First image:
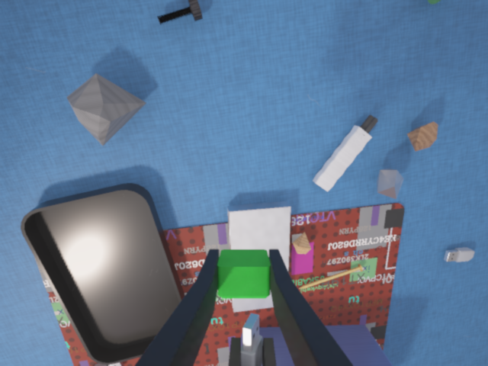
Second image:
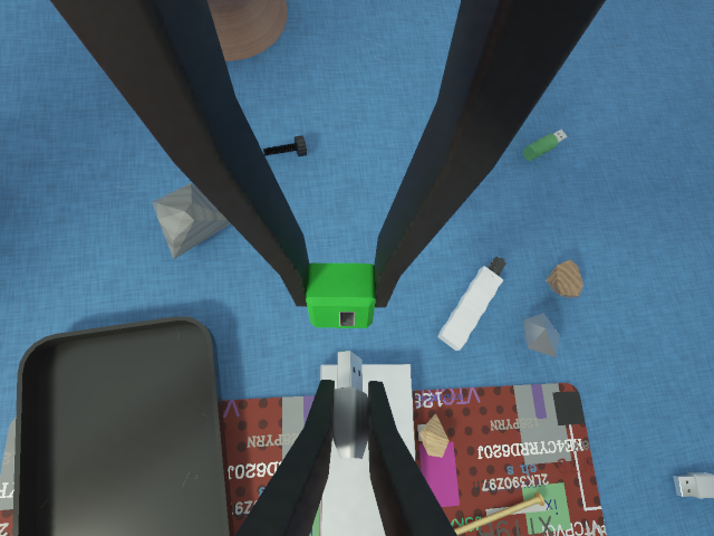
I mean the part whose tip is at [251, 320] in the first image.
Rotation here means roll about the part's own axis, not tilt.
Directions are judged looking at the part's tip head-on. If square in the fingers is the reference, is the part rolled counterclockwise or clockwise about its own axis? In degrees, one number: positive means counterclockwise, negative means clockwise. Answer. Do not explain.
-21

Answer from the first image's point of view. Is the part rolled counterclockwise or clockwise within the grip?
Clockwise

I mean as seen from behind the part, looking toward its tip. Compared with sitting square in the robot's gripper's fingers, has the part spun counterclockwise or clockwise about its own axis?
Counterclockwise
